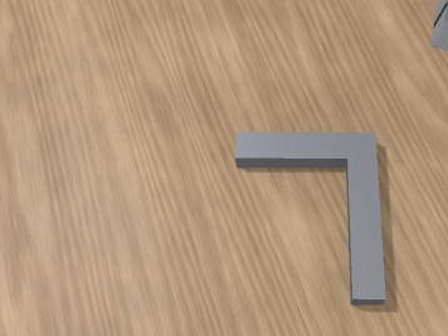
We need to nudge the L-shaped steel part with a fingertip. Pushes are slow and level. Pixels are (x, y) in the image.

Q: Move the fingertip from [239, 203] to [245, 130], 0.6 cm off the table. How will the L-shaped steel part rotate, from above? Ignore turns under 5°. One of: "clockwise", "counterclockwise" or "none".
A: clockwise

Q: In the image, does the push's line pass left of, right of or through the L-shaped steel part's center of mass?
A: Left of it

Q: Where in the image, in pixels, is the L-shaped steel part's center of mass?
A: [333, 187]

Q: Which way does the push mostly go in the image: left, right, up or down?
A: up
